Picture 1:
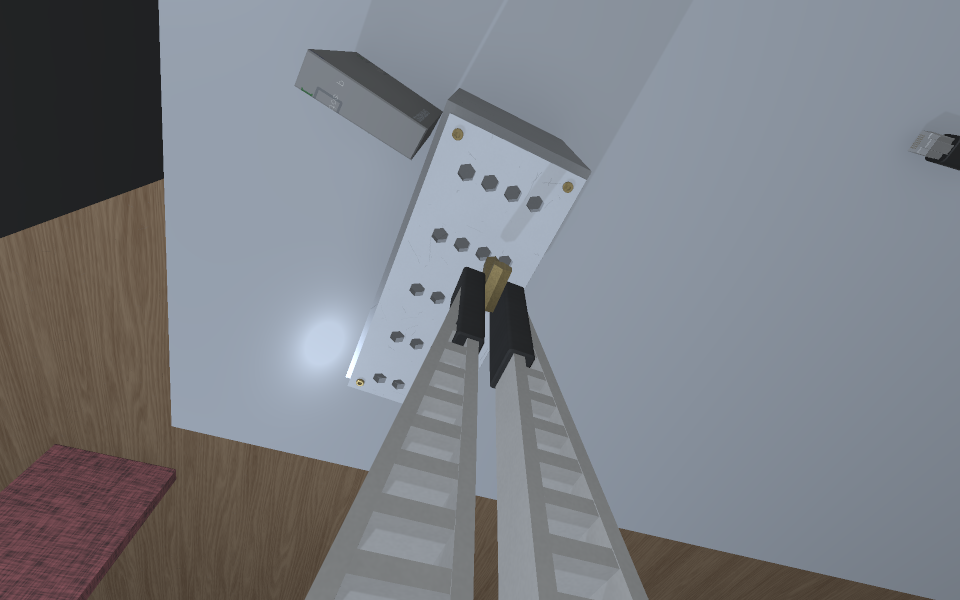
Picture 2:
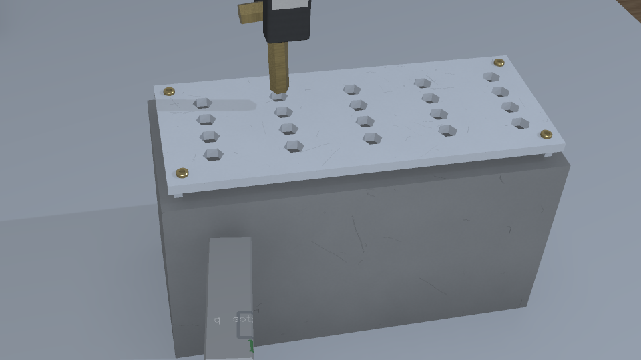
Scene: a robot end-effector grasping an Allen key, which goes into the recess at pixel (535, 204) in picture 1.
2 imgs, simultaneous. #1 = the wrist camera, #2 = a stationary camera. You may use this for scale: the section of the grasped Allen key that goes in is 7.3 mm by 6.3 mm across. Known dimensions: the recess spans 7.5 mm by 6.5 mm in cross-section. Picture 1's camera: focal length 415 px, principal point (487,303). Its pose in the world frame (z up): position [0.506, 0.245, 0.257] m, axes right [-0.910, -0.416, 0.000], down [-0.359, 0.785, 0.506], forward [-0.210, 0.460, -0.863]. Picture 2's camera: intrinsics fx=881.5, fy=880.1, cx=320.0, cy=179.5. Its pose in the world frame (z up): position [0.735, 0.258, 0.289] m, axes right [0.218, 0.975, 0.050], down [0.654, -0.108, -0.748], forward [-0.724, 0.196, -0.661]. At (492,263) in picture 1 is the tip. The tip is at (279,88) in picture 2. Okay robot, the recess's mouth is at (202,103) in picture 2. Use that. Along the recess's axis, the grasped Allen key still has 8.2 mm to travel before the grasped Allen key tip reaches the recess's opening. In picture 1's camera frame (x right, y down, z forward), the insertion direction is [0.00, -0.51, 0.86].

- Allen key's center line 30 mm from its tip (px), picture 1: (489,291)
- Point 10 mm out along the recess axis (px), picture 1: (537,211)
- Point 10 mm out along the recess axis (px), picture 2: (201,81)
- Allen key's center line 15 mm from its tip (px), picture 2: (278,57)
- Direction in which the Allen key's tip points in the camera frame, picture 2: [0.00, 0.68, 0.73]
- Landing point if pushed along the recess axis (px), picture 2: (279,106)
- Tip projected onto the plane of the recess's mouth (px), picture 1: (492,255)
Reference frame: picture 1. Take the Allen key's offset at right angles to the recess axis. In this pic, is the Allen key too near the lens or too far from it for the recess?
Too far
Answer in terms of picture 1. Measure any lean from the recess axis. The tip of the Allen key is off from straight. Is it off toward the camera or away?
away
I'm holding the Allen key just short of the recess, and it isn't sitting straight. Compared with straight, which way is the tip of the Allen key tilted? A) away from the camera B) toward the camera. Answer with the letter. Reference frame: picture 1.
A
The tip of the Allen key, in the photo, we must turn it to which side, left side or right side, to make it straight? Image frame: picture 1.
left
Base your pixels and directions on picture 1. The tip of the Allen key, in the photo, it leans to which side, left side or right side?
right
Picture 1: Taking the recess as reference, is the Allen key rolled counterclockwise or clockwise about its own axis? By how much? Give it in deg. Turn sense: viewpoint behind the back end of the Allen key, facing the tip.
Counterclockwise, 2°
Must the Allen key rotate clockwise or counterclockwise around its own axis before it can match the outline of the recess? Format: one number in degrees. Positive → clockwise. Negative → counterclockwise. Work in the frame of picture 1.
2
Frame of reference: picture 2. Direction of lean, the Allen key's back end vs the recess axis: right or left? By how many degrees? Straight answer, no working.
Left, 3°
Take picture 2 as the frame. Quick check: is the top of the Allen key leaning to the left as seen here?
Yes.
